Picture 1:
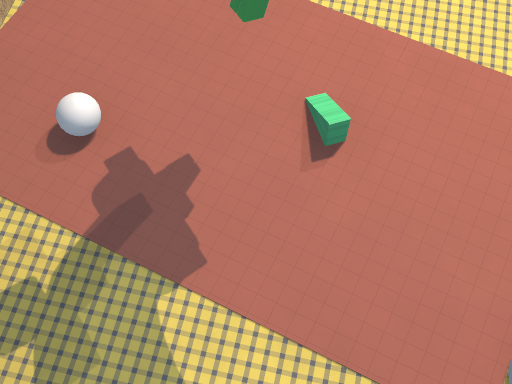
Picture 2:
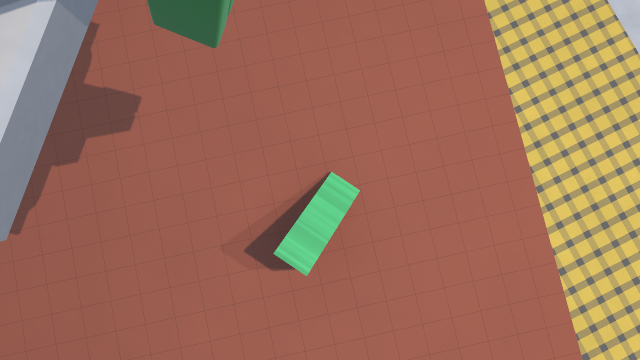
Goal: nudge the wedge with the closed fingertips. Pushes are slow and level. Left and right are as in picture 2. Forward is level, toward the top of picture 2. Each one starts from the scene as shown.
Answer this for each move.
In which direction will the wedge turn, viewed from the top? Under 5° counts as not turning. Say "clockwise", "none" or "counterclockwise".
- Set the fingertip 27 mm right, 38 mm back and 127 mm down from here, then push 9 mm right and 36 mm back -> clockwise
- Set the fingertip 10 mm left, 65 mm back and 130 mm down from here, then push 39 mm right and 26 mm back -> counterclockwise
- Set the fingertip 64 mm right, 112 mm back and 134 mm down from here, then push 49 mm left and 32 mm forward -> clockwise
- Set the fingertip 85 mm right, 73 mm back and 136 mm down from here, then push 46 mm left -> counterclockwise
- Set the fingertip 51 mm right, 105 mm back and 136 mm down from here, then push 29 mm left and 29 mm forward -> clockwise
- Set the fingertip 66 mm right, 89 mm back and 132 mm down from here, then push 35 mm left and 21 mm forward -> counterclockwise
